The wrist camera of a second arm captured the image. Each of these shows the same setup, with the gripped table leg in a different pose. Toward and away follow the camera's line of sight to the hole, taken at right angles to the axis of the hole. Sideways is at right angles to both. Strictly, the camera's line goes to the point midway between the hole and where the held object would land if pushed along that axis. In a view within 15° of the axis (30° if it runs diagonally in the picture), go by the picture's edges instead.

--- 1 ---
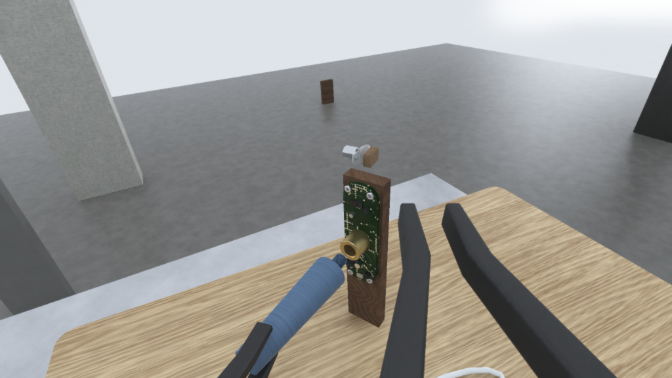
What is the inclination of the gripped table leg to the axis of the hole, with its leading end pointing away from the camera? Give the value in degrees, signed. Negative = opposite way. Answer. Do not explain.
0
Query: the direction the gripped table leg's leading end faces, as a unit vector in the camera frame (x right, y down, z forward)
[0.56, -0.46, 0.69]

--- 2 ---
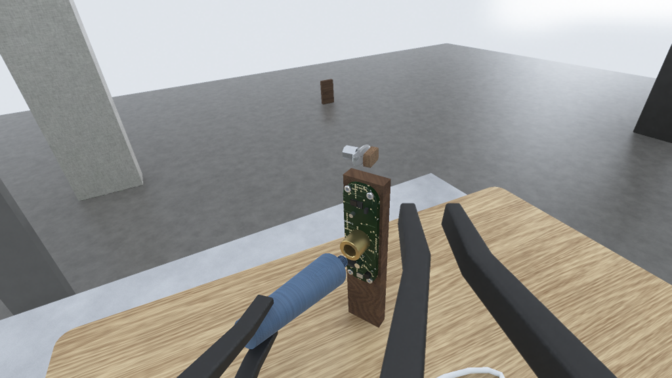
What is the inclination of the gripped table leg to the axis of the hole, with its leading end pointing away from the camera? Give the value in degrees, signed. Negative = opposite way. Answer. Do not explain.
13
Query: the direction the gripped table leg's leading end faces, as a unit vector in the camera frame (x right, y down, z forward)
[0.55, -0.23, 0.80]

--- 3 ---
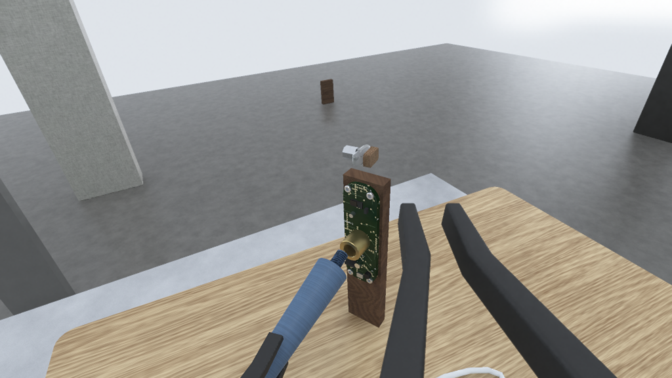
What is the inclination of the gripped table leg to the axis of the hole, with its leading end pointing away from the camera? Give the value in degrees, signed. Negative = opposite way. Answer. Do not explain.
-12
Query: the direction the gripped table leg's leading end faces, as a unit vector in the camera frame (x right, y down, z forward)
[0.52, -0.65, 0.55]

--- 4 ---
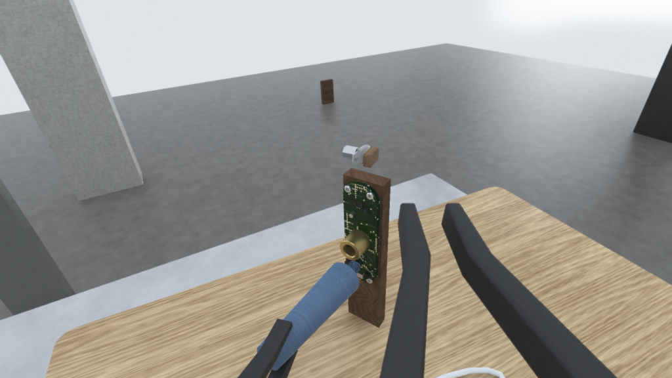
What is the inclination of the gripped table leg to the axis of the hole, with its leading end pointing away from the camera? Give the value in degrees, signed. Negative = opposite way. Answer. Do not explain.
5
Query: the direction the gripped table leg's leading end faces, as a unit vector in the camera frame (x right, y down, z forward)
[0.56, -0.37, 0.74]

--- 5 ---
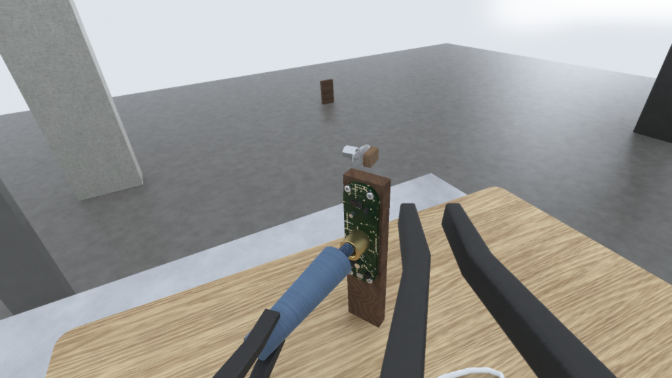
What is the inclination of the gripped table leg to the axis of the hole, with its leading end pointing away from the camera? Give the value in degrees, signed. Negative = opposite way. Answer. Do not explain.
-2
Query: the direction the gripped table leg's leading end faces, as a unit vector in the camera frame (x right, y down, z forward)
[0.58, -0.48, 0.66]
